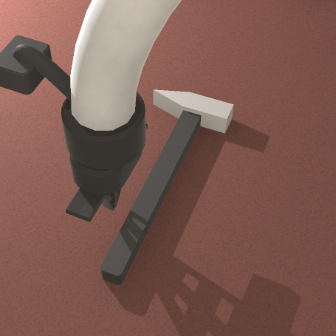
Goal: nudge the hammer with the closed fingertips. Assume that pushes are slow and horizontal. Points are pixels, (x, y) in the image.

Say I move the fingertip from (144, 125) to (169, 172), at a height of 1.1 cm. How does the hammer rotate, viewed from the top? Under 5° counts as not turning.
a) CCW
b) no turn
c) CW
a

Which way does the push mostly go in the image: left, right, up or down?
down
